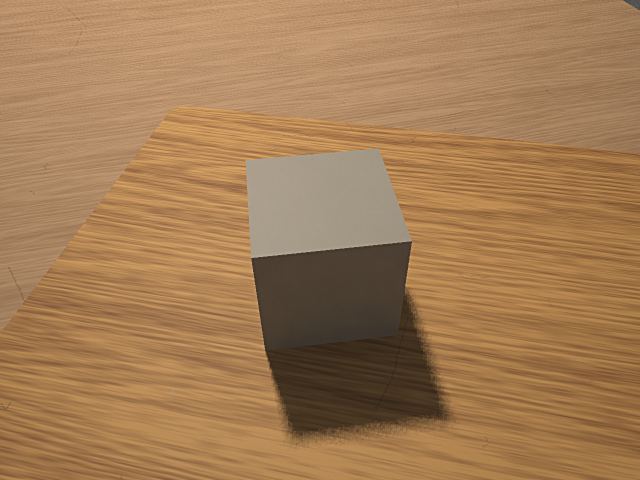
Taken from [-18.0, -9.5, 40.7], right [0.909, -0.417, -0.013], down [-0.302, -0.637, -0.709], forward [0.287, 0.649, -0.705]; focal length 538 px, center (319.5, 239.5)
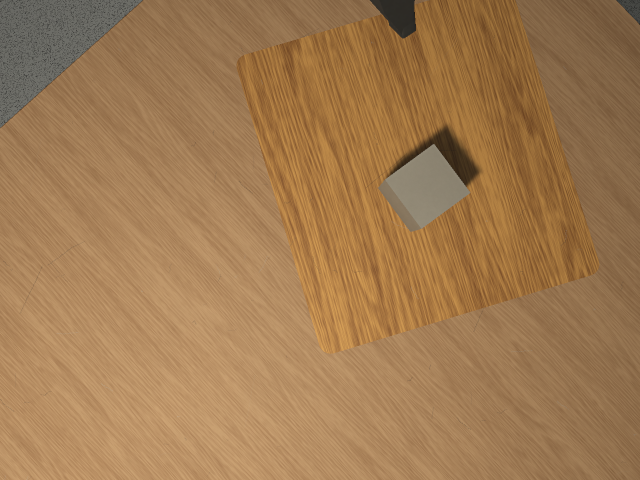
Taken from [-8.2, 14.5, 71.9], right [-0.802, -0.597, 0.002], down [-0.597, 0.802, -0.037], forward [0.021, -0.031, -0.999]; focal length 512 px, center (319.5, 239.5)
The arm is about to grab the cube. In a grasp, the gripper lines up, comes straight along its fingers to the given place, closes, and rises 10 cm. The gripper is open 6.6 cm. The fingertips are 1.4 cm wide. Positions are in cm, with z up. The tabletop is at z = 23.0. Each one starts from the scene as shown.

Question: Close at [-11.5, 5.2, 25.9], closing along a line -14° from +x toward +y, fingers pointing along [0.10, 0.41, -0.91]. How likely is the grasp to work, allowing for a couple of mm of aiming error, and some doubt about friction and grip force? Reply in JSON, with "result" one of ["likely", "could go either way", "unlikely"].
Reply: {"result": "likely"}

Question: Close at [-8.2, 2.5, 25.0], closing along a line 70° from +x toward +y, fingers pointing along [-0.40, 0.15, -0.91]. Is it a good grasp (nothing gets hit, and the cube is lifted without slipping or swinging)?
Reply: No

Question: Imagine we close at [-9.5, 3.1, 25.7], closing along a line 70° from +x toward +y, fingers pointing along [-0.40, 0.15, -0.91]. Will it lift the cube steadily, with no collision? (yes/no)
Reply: yes

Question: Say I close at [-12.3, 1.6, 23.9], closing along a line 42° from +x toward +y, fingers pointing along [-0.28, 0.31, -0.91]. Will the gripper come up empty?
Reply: Yes

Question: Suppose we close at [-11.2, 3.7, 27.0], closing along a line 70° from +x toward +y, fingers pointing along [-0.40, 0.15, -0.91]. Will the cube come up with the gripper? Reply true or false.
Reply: true

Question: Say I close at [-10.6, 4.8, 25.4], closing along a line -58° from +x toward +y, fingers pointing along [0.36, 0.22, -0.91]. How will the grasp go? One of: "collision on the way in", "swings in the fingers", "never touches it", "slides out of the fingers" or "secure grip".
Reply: collision on the way in

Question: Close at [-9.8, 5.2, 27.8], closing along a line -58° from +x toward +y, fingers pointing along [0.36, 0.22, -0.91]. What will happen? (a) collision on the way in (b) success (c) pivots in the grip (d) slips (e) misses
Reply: d

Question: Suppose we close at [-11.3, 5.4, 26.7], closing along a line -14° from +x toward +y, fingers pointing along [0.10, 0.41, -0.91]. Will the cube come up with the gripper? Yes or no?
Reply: Yes

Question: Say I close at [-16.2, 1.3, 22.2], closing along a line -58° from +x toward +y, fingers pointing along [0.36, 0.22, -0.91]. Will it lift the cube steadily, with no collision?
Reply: No

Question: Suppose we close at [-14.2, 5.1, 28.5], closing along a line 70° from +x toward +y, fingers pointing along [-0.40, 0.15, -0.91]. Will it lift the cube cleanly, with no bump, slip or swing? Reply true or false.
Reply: false
